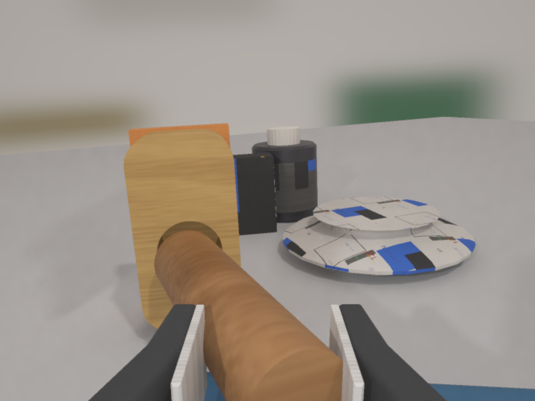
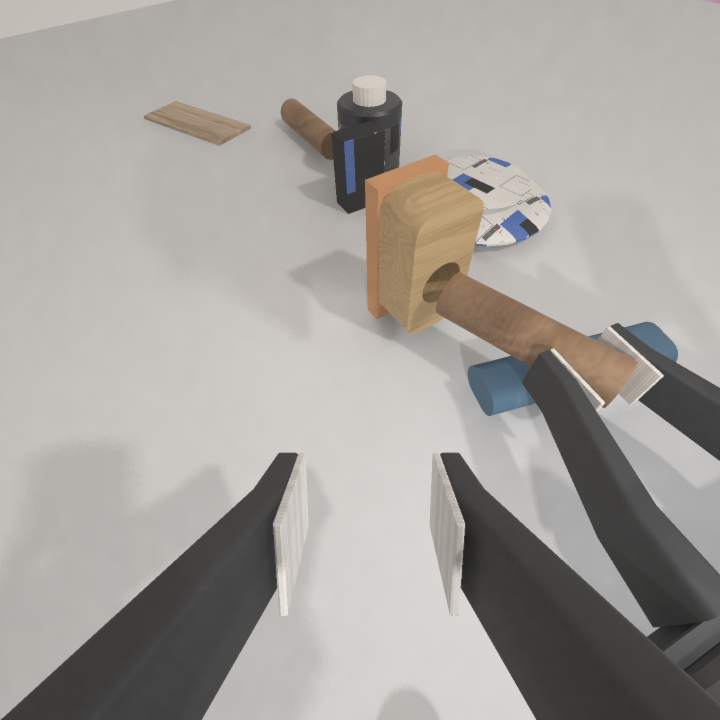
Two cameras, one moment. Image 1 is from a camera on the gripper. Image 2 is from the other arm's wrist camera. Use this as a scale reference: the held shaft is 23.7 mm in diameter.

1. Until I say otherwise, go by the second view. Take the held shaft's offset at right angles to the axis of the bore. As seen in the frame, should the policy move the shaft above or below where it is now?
Above
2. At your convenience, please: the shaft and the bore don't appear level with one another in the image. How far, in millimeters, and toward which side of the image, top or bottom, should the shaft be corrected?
Toward the top, 1 mm
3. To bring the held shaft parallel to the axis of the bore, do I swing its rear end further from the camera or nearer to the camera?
nearer
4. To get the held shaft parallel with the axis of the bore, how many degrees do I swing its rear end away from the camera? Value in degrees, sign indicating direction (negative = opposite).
-10.0
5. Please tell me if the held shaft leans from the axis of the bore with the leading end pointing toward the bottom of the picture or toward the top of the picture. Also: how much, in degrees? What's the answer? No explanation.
12.1° down
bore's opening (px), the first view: (190, 252)
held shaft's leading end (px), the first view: (186, 261)
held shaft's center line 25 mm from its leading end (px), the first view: (206, 286)
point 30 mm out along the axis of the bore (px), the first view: (189, 284)
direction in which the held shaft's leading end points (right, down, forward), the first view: [-0.42, -0.20, 0.88]
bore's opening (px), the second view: (441, 283)
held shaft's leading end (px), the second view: (449, 293)
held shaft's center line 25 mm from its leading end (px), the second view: (492, 316)
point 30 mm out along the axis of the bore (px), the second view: (481, 318)
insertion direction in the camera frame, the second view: [-0.56, -0.66, 0.50]
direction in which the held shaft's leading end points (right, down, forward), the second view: [-0.76, -0.52, 0.39]
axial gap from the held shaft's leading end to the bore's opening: 8 mm
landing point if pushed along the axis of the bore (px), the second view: (439, 284)
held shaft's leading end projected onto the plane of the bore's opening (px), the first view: (186, 253)
